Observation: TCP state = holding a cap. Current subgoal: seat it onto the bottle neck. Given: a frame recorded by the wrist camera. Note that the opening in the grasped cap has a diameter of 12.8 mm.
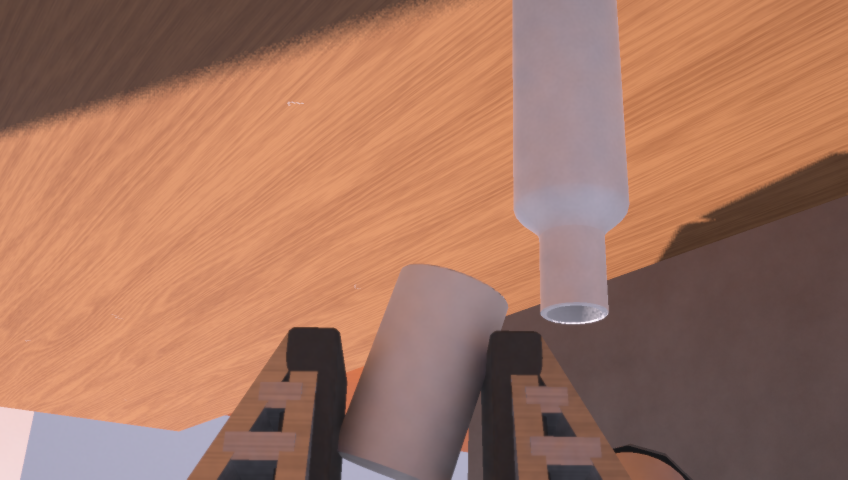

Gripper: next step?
Swing the cap's rear end 18 degrees to the right, pivoting on its leading end. Move the cap 19 mm to the right and 25 mm away from the viewer. Then push it straight on.
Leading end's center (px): (454, 288)
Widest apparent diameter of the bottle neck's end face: 68 px
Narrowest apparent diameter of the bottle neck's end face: 21 px
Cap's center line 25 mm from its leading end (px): (395, 453)
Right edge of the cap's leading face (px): (508, 304)
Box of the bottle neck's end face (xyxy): [540, 303, 608, 324]
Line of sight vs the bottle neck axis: 72 degrees
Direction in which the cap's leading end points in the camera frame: [0.33, -0.88, 0.33]
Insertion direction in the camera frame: [0.03, -0.92, 0.39]
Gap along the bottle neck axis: 4 mm
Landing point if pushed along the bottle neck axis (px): (455, 262)
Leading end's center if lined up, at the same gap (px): (575, 336)
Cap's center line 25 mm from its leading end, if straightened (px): (450, 462)
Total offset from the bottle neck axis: 31 mm
